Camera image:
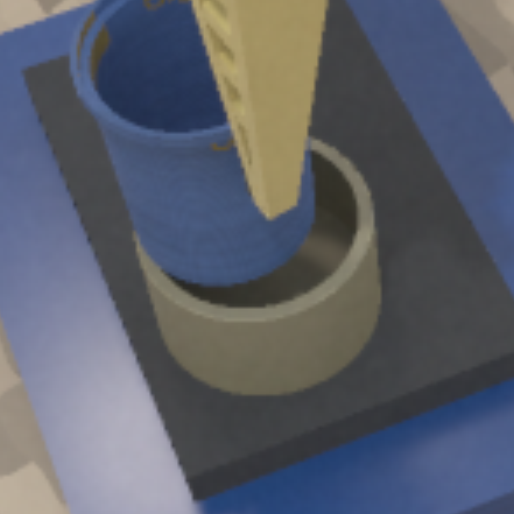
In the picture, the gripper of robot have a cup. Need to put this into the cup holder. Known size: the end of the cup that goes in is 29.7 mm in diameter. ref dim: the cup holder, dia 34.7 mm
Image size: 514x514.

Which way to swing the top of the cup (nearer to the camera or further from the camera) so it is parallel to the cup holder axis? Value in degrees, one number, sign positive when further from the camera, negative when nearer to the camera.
0

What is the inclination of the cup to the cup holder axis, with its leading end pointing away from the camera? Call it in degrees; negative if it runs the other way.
0

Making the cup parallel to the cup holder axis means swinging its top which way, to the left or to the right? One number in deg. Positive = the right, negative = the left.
0

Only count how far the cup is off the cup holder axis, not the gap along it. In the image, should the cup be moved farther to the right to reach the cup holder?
Yes

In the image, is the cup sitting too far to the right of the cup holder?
No

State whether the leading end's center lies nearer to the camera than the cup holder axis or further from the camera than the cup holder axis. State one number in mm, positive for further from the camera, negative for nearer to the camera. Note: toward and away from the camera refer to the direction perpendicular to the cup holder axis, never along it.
2

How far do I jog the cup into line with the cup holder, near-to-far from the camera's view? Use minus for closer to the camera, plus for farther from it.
-2 mm
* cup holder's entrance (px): [253, 220]
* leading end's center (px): [224, 210]
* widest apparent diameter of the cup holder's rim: 211 px
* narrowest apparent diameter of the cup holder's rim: 167 px
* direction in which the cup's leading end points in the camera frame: [0.05, 0.54, 0.84]
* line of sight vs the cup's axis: 38°
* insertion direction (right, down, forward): [0.05, 0.54, 0.84]
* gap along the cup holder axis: 1 mm
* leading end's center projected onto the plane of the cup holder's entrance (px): [225, 215]
